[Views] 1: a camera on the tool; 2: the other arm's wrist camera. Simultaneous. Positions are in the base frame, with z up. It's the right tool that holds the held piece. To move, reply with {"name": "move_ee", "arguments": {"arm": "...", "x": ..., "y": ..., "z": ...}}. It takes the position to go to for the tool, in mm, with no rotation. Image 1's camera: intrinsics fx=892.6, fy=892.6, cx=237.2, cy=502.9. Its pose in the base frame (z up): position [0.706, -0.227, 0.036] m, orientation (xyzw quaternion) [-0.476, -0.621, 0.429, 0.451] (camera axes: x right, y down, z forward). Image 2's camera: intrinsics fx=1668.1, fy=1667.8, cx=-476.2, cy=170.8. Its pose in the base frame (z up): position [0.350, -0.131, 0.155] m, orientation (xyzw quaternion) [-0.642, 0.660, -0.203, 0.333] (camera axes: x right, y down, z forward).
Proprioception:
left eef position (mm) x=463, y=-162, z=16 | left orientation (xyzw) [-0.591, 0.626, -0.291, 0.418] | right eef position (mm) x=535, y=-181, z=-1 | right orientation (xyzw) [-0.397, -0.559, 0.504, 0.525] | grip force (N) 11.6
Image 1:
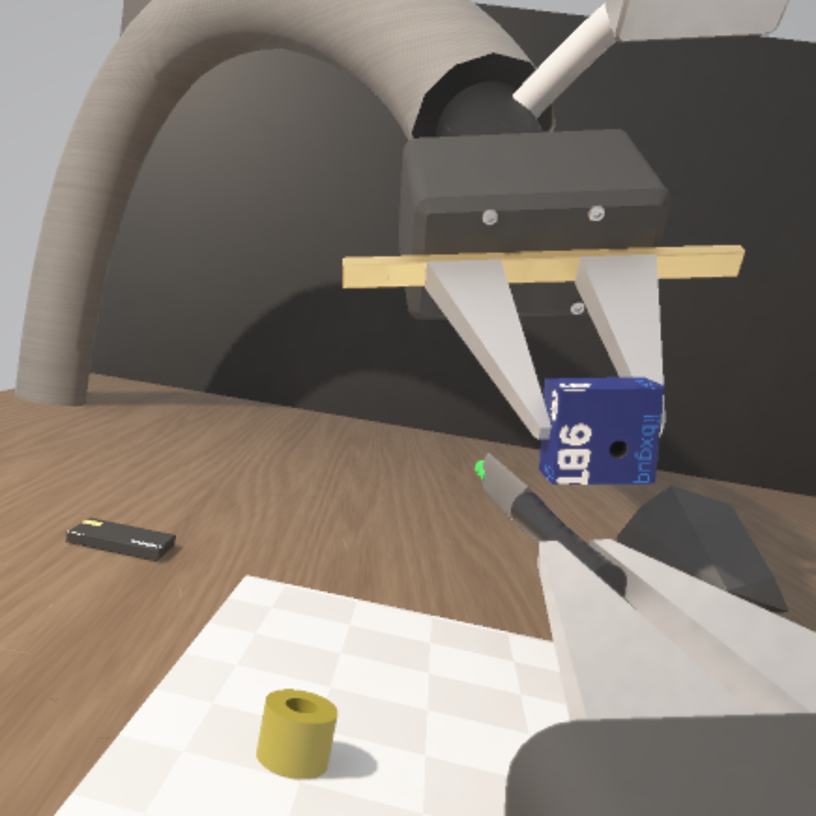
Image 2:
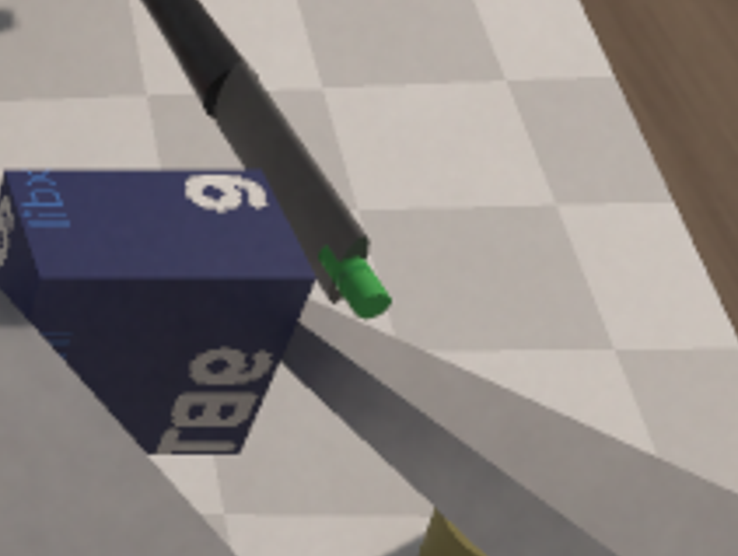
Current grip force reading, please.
11.6 N

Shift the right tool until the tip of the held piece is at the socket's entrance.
{"name": "move_ee", "arguments": {"arm": "right", "x": 533, "y": -148, "z": 9}}

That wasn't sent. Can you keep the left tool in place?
{"name": "move_ee", "arguments": {"arm": "left", "x": 463, "y": -162, "z": 16}}
